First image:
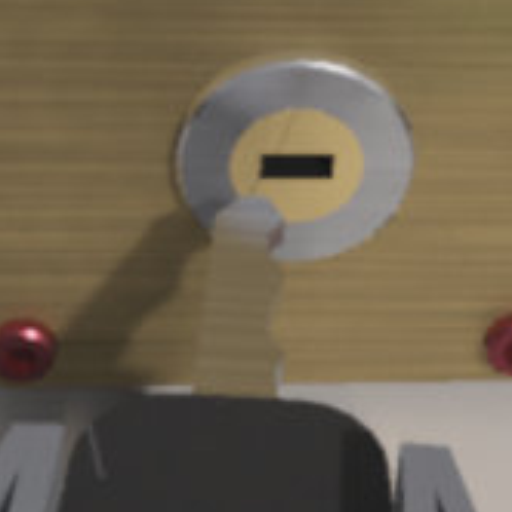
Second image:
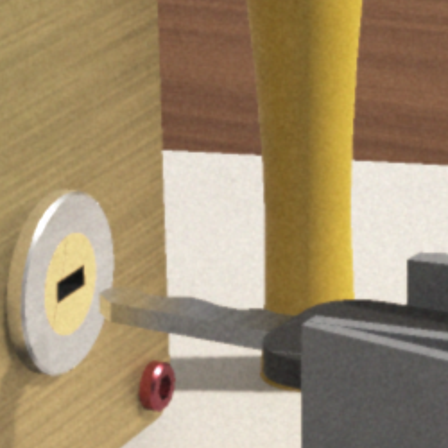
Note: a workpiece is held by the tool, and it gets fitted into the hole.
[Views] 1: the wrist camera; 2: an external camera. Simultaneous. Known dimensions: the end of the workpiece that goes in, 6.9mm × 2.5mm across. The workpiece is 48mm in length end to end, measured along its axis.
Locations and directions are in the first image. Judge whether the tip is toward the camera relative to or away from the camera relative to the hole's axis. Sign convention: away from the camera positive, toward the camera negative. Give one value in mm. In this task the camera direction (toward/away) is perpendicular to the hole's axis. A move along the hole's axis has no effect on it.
-0.5

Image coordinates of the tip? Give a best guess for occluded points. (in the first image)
(254, 207)

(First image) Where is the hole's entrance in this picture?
(297, 166)

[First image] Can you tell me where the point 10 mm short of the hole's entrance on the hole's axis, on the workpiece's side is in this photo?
(299, 231)

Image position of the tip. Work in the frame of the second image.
(103, 300)

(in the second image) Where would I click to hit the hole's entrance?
(70, 284)

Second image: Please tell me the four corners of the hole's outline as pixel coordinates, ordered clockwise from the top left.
(55, 283), (83, 264), (84, 285), (56, 304)

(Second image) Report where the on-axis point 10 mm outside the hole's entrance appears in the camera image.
(141, 295)

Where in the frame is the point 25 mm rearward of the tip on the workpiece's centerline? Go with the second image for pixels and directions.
(284, 333)

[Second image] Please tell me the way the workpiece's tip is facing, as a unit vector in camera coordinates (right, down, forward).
[-0.85, -0.17, 0.50]

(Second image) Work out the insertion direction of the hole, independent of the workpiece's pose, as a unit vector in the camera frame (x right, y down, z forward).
[-0.88, -0.15, 0.46]

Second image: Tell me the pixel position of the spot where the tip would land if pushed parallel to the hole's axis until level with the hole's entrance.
(54, 292)

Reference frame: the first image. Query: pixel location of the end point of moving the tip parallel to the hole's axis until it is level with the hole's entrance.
(255, 163)
